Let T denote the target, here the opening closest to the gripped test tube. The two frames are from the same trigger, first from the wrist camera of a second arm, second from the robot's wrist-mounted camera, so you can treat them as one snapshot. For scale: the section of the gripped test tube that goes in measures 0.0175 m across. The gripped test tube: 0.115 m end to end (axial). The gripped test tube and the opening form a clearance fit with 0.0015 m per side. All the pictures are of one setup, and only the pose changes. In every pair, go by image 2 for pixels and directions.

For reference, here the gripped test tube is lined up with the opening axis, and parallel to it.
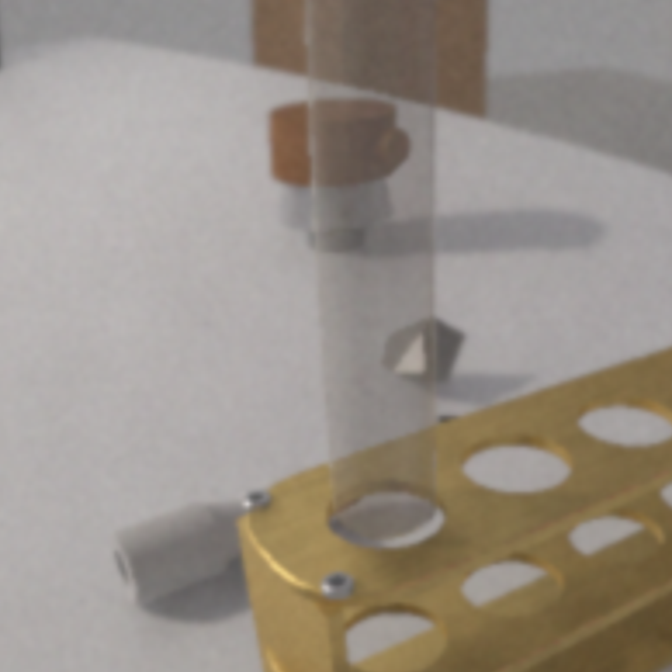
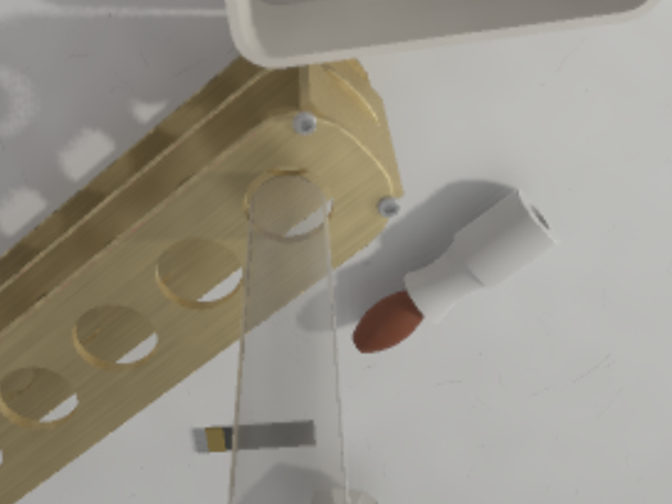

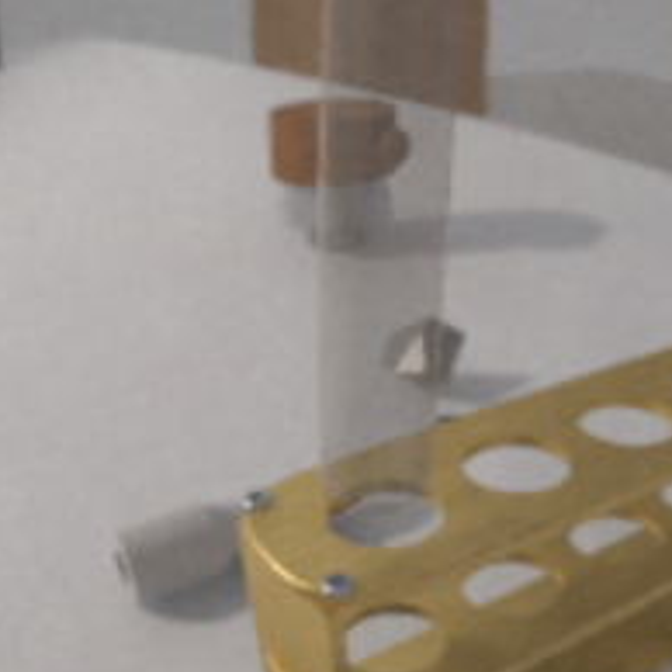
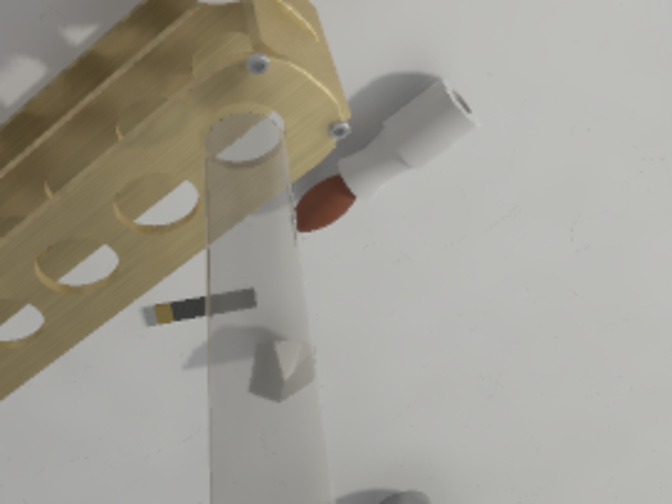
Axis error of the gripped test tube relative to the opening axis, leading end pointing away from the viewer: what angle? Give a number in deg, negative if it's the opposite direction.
0
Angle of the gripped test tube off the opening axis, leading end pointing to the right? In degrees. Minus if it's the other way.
+3

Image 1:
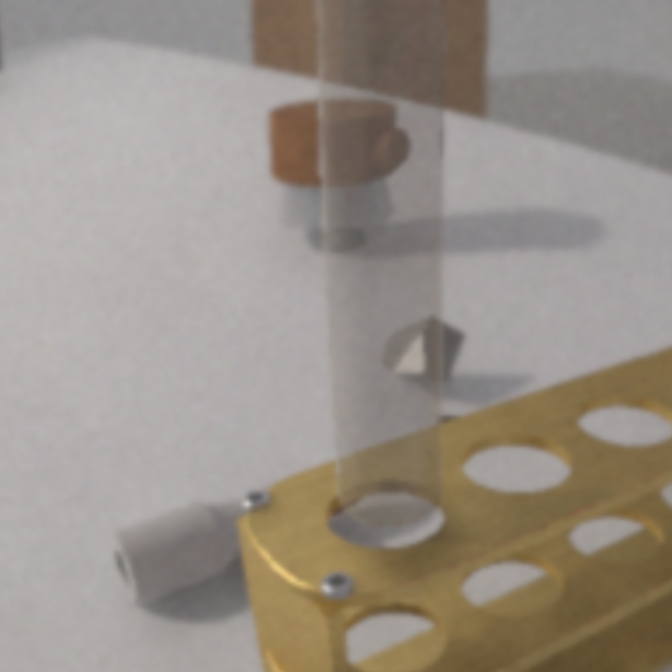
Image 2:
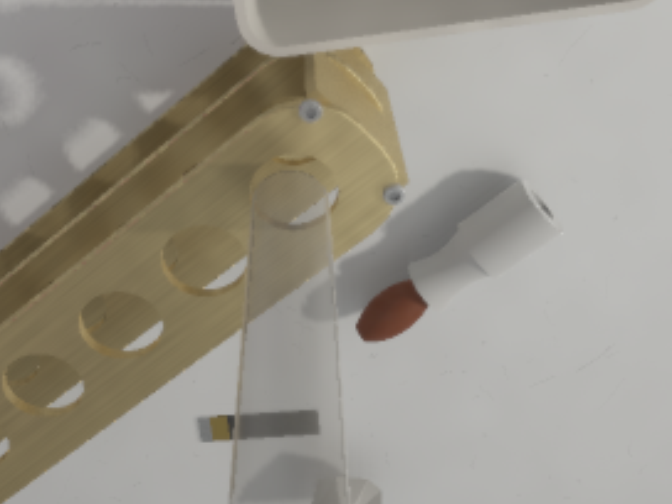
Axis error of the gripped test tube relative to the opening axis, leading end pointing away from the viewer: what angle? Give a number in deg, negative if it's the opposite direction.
-1
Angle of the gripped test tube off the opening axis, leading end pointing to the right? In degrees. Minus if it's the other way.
0

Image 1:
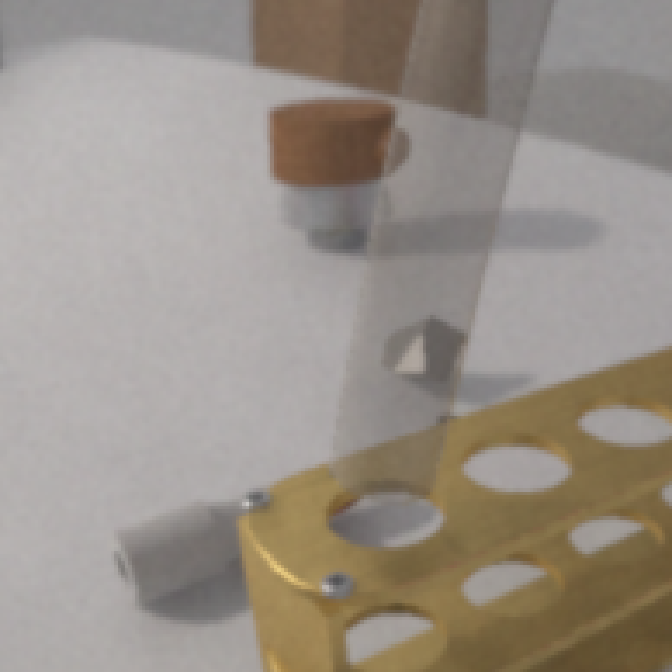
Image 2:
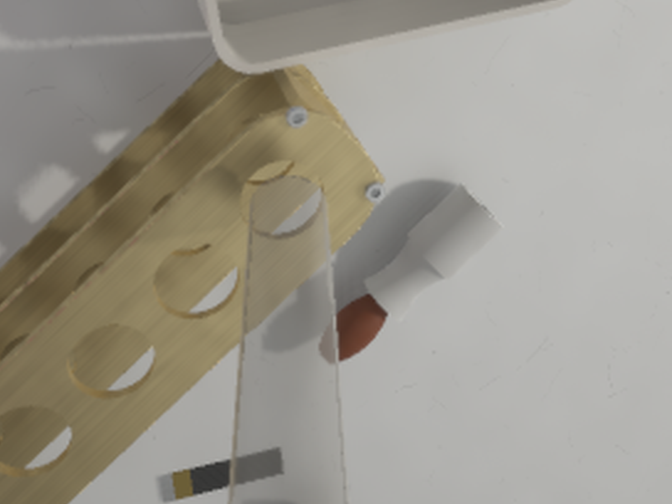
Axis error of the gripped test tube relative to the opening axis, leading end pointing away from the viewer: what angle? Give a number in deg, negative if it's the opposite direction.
-1
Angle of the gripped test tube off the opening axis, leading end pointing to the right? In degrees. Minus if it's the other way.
+13
